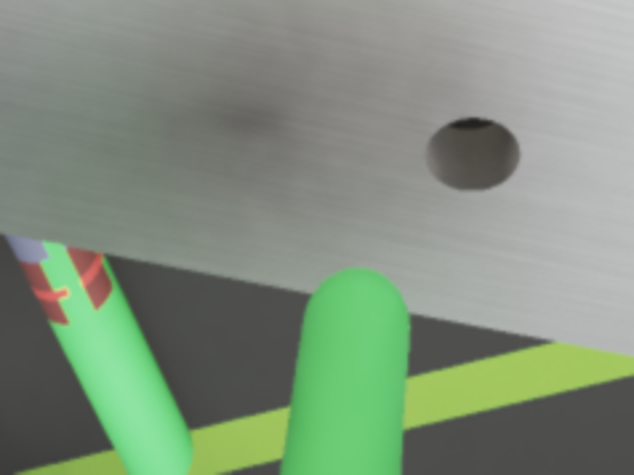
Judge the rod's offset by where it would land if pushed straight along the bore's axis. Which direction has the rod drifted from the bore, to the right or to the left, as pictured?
It has drifted to the left.
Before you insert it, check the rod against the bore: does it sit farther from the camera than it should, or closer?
Closer
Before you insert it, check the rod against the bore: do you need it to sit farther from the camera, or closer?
Farther
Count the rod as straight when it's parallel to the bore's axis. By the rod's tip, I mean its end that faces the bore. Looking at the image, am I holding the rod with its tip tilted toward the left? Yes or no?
No
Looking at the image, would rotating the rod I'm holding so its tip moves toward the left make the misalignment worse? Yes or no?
No
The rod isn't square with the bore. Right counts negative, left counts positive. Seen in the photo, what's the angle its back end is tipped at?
3.4°
